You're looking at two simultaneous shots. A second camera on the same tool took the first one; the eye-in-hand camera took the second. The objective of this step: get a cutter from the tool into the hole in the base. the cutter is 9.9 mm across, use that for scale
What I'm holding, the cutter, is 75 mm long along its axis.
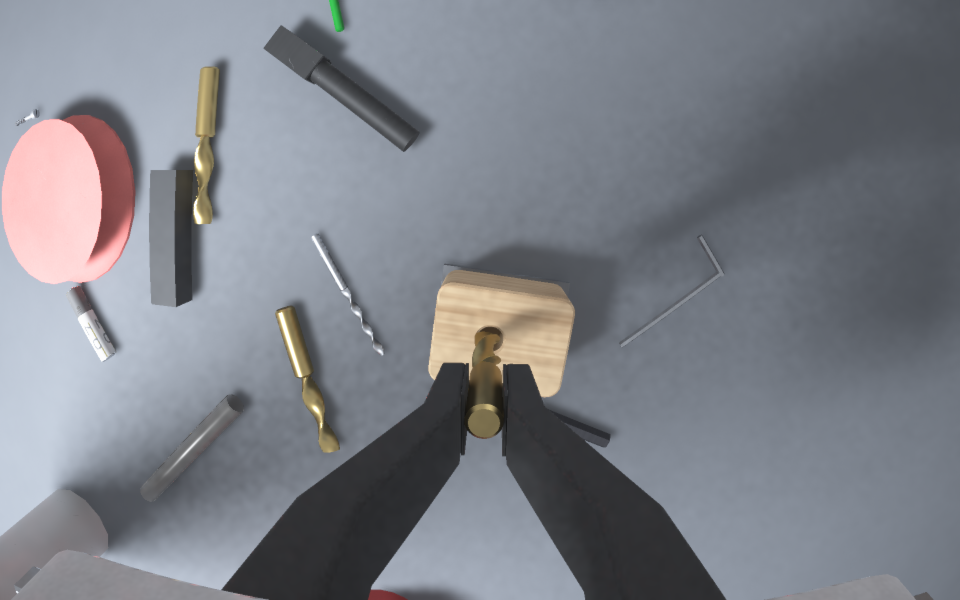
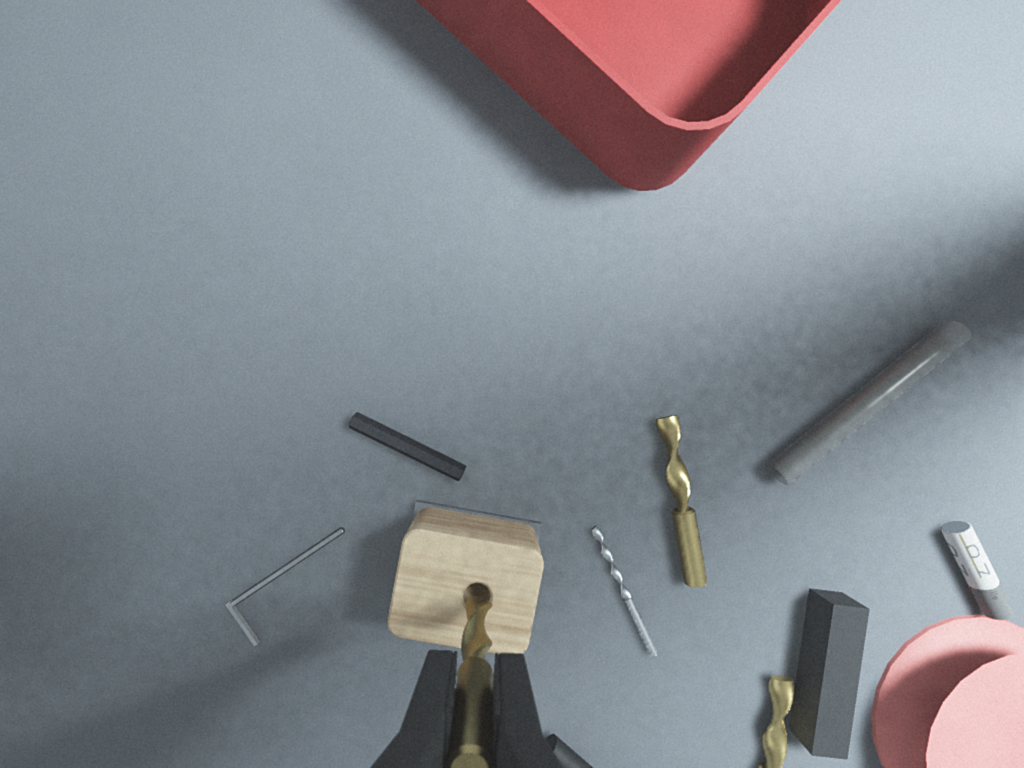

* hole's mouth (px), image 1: x=490, y=339
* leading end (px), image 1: x=487, y=337
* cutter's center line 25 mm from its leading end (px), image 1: x=486, y=358
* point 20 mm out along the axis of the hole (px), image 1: x=489, y=356
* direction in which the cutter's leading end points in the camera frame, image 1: [0.02, -0.22, 0.98]
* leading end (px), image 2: x=479, y=602
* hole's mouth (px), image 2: x=476, y=597
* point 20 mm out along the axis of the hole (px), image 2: x=474, y=625
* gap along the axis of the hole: 1 mm
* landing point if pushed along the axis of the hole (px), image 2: x=479, y=601
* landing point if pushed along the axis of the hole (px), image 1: x=487, y=336

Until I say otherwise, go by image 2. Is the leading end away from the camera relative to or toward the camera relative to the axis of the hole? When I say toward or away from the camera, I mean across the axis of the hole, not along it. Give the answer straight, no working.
away

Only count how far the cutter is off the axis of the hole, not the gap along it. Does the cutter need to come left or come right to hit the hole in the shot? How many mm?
Left, 1 mm
